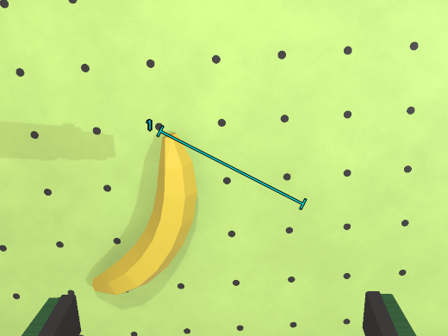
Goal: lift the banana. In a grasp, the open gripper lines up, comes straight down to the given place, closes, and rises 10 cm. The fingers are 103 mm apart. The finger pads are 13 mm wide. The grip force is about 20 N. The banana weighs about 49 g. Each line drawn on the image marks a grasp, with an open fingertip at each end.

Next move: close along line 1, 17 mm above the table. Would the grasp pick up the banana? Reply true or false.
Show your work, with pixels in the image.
Open fingertips: (160, 131) and (303, 204)
Way in: clear.
Between the pads: nothing. They close 6 mm short of it.
Answer: false
